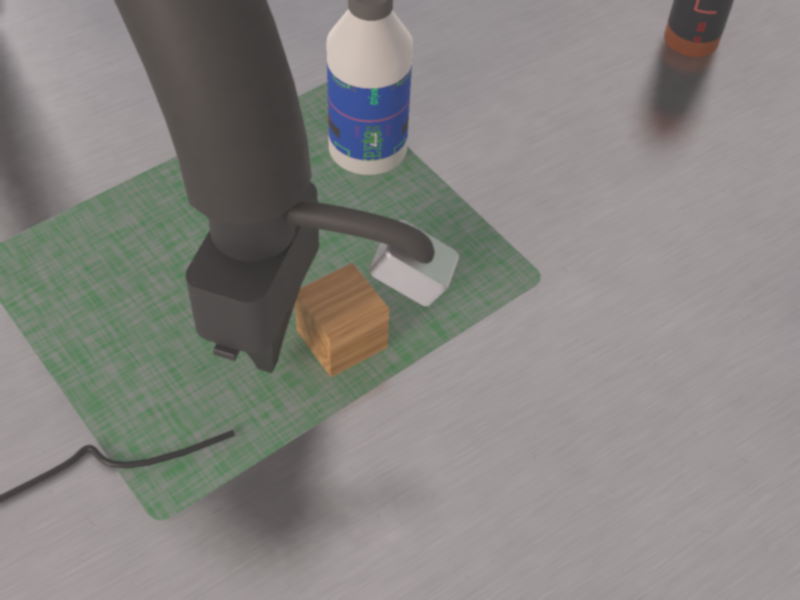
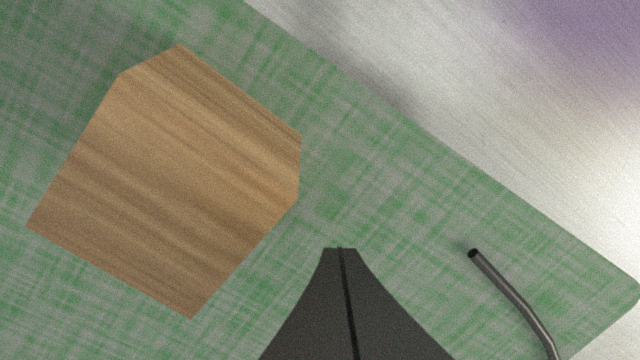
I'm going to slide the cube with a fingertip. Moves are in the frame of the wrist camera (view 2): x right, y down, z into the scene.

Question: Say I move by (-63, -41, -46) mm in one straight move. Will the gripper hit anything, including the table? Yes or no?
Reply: Yes
